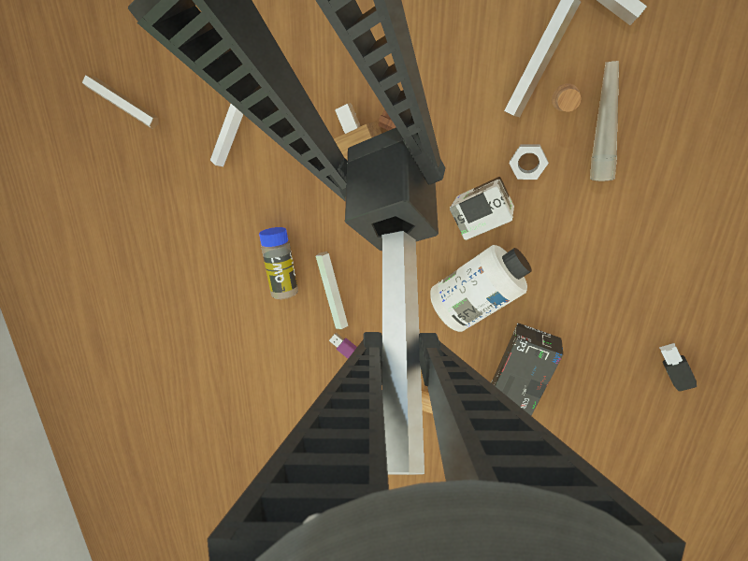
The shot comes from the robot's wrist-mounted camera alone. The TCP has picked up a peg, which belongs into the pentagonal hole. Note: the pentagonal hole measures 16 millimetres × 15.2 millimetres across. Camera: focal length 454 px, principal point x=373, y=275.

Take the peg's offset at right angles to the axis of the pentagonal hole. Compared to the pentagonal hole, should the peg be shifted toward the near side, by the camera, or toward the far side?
Toward the near side, 4 mm.

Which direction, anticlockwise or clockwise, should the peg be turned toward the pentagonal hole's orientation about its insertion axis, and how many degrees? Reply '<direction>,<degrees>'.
anticlockwise,11

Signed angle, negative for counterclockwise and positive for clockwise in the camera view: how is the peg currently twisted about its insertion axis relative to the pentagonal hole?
11°
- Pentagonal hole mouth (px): x=392, y=228
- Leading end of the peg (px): x=397, y=239
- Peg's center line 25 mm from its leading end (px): x=398, y=298
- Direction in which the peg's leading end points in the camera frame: [0.01, -0.91, 0.42]
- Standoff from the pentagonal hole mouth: 3 mm
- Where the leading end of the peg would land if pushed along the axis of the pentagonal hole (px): x=397, y=233
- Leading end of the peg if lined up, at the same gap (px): x=392, y=234
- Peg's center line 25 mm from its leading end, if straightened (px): x=398, y=298
